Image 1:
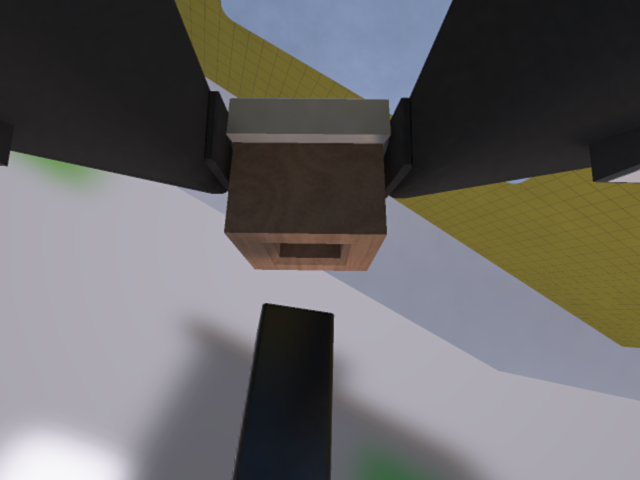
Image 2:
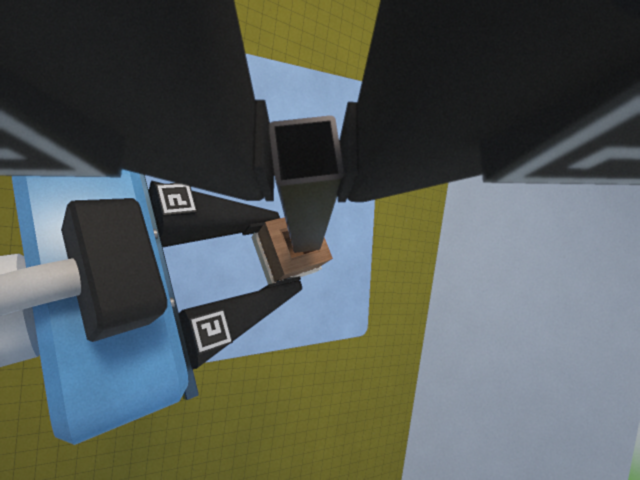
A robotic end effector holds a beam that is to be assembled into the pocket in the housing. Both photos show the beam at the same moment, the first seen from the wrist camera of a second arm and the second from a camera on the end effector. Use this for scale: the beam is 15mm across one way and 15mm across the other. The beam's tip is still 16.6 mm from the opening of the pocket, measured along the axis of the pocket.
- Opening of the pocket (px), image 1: x=308, y=255
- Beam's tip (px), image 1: x=293, y=323
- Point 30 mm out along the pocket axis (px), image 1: x=304, y=388
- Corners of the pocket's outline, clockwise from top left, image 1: x=270, y=245, x=344, y=246, x=340, y=264, x=279, y=263
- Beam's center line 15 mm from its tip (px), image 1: x=286, y=396
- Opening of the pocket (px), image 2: x=300, y=240
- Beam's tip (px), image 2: x=305, y=237
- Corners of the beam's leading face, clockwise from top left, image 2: x=290, y=226, x=317, y=222, x=321, y=249, x=293, y=253
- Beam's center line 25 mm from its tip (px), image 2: x=305, y=228
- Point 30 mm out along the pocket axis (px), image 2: x=319, y=223
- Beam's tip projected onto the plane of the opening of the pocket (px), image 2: x=295, y=246
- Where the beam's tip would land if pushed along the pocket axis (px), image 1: x=296, y=251
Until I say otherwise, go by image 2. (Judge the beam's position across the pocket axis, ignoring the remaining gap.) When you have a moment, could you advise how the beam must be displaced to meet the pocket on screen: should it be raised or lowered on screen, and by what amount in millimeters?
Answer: Raised, 4 mm
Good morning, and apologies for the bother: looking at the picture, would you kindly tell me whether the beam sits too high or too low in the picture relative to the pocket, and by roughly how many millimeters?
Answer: Too low, by 4 mm
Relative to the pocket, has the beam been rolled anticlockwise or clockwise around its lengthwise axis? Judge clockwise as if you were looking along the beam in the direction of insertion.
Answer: Clockwise
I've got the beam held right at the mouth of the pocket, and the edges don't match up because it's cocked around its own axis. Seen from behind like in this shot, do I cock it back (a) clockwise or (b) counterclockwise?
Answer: b
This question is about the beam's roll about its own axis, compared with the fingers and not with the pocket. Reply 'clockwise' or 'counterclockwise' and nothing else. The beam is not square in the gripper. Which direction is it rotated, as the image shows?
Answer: counterclockwise
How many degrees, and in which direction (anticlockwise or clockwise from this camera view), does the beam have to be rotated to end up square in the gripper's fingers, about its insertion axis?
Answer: 8°, clockwise
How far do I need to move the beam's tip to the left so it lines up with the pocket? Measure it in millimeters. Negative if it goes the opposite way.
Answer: -2
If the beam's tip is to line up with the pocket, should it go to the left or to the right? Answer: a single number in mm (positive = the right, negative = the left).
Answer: 2
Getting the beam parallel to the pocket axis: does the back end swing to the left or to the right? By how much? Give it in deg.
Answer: 19 degrees right
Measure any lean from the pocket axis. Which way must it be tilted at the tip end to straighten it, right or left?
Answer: left
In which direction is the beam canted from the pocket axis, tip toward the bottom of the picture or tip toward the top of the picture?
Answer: Up
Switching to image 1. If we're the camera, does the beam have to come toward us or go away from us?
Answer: away from us
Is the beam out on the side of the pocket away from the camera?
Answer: No
